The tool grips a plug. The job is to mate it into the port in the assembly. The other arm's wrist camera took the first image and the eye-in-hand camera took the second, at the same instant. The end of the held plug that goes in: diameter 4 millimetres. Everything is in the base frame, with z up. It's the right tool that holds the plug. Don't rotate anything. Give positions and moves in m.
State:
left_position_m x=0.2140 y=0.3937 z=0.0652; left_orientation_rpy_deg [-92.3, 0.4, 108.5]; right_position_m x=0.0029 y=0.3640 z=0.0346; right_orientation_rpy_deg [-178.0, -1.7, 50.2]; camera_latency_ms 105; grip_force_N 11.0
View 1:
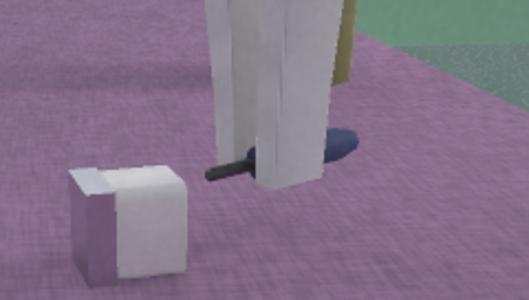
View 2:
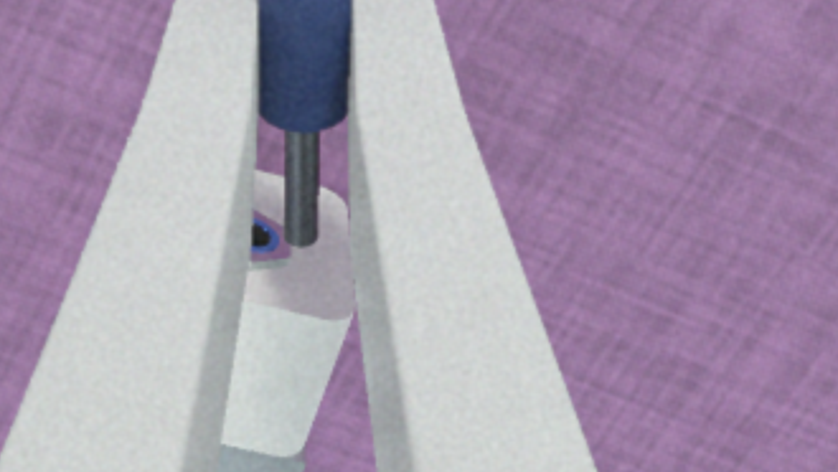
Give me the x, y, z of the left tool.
x=0.2140 y=0.3937 z=0.0652
